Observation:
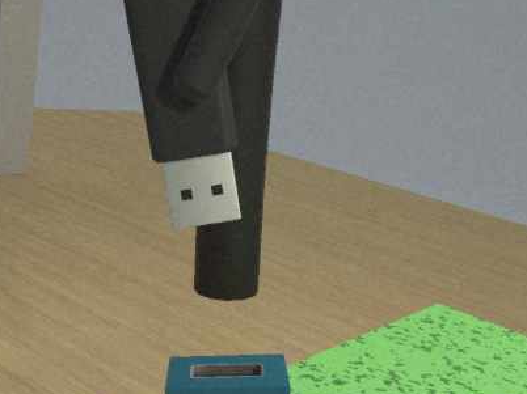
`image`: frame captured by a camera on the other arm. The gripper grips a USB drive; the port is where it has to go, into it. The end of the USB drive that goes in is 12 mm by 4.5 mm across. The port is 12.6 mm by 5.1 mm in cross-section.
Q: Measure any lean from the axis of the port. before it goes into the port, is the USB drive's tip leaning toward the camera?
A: yes
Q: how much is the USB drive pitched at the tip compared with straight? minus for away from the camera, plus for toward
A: +2°
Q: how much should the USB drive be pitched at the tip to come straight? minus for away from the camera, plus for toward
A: -2°
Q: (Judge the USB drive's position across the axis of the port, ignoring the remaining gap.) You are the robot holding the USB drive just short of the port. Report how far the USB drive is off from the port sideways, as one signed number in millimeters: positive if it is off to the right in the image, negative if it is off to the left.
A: -3 mm
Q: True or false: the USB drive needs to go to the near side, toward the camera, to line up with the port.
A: True
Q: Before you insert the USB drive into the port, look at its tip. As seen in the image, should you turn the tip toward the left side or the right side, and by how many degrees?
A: The left side, 7 degrees
